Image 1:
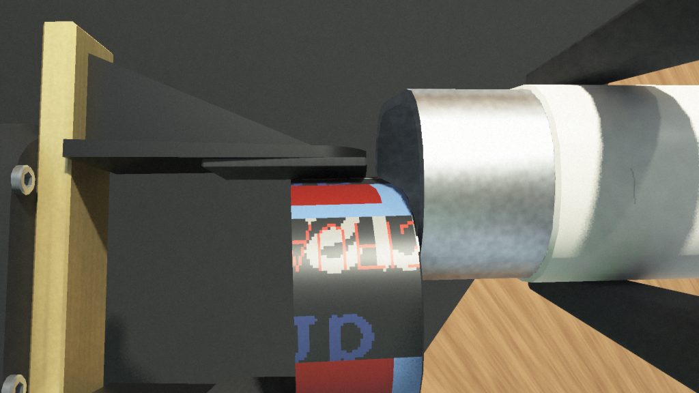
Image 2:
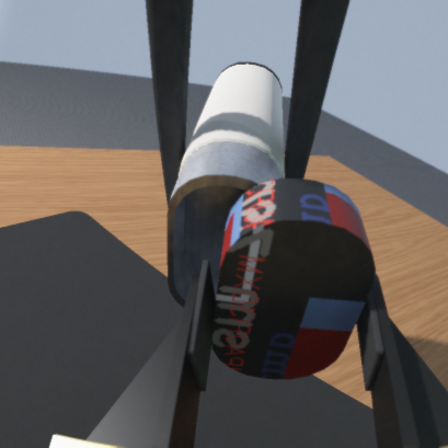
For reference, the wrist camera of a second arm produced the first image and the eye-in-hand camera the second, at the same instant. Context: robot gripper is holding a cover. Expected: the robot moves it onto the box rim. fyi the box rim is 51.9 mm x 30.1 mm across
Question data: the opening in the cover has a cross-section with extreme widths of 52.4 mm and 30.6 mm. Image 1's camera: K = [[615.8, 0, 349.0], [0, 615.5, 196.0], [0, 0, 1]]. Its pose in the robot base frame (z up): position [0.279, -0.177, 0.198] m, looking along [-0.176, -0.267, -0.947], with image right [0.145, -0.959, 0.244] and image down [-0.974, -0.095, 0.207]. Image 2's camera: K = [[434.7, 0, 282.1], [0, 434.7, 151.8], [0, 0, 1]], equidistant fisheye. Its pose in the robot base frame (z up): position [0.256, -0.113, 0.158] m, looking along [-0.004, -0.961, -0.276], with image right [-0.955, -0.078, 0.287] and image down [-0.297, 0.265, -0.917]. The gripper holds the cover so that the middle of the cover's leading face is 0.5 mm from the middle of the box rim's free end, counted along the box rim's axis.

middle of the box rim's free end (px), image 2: [221, 257]
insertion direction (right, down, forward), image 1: [1.00, -0.01, 0.09]
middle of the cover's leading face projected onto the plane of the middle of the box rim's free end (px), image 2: [285, 266]

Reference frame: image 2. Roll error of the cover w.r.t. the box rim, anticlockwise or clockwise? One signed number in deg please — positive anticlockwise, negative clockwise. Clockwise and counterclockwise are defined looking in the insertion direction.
-2
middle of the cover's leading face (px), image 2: [285, 268]

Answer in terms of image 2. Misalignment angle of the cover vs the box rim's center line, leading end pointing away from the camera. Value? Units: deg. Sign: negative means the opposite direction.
0

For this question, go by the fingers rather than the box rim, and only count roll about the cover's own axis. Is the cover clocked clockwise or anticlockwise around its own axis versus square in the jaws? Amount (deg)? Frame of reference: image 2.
11° clockwise
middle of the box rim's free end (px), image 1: [394, 181]

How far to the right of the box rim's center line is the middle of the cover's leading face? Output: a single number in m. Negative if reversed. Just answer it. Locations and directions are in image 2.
0.0176
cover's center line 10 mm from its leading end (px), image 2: [286, 293]

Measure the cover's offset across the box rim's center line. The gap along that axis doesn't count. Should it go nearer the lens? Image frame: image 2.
Yes

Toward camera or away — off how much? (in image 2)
1.9 mm away from the camera.
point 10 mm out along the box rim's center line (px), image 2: [217, 282]
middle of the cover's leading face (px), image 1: [390, 279]
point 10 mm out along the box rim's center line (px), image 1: [337, 182]
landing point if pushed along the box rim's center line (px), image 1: [393, 279]

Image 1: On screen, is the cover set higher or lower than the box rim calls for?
lower

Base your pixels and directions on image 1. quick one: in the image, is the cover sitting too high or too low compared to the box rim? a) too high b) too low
b

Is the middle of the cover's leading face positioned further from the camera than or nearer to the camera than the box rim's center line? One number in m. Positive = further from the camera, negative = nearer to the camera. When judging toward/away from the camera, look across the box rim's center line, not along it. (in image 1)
0.0030
